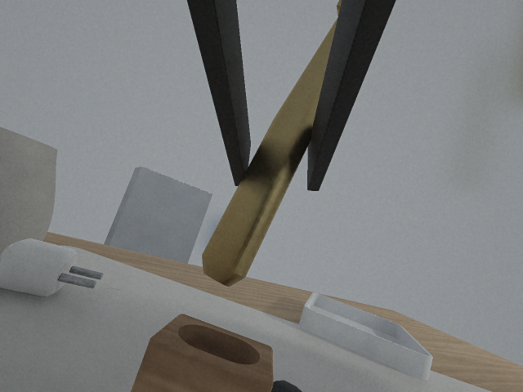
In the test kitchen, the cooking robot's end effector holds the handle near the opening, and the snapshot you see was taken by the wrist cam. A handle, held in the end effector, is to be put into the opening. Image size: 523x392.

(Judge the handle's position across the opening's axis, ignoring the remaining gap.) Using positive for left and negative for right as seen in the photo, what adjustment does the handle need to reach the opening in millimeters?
-5.7 mm
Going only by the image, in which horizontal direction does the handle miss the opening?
Leftward
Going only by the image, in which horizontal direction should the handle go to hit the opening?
Rightward
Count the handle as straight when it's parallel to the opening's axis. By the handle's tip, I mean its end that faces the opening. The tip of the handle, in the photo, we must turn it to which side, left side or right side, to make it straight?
right
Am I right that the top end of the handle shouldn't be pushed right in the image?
Yes
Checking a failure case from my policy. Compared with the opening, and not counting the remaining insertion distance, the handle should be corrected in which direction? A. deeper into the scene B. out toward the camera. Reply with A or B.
B
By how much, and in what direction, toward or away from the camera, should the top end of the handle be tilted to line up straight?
5.5° toward the camera
